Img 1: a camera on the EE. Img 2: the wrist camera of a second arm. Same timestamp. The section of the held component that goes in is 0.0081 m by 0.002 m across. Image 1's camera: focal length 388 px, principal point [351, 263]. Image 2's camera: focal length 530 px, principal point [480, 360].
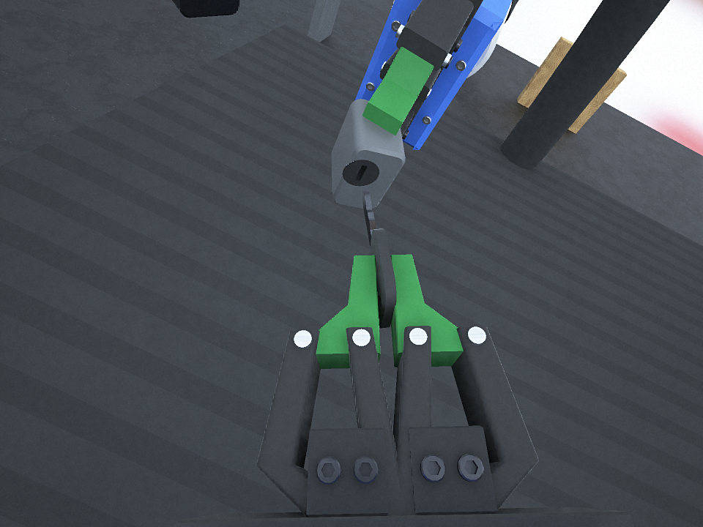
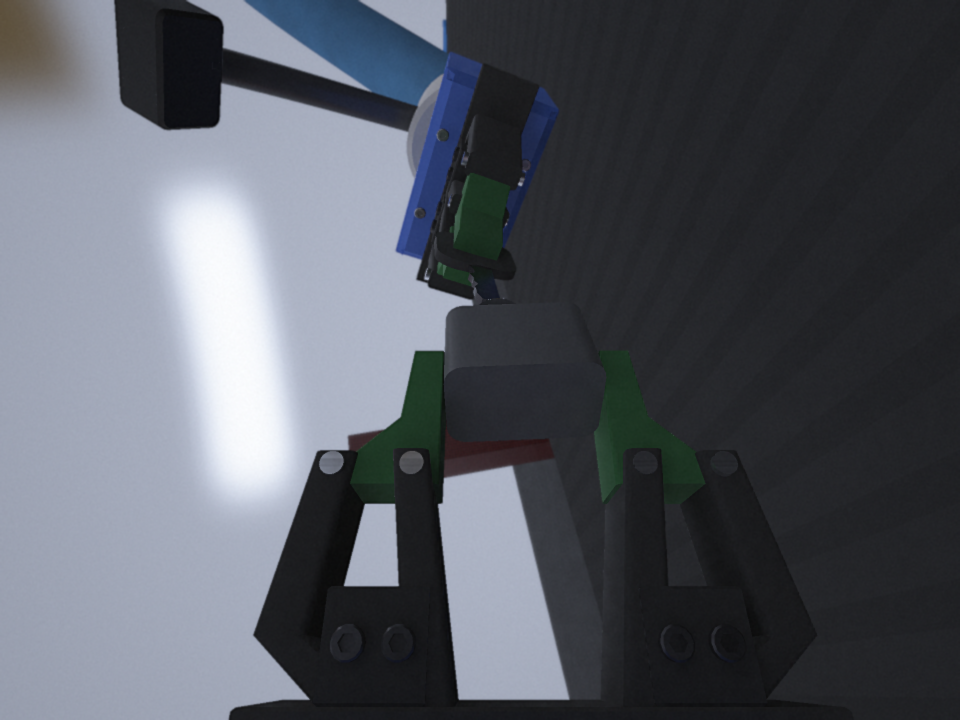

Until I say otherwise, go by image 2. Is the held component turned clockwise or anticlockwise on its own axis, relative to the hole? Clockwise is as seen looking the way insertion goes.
anticlockwise
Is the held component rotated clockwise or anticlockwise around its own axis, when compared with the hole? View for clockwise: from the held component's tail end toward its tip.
anticlockwise
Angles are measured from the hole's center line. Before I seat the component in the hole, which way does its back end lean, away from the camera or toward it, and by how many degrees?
Away from the camera, by 3 degrees.
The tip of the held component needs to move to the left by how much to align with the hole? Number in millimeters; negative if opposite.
-2
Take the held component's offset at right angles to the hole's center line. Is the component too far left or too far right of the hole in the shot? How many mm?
Left, 2 mm
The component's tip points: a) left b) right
b
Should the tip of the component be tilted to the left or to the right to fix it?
The tip should be tilted to the left.
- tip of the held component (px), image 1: [365, 192]
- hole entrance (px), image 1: [360, 173]
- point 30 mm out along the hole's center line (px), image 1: [365, 238]
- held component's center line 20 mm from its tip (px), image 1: [373, 236]
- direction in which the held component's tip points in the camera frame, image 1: [-0.11, -0.84, 0.54]
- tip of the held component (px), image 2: [486, 302]
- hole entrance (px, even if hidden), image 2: [497, 323]
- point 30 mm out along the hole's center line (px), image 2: [490, 271]
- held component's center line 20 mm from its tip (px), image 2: [479, 274]
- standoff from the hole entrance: 11 mm
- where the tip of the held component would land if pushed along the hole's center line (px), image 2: [488, 324]
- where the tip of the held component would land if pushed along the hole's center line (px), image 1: [363, 169]
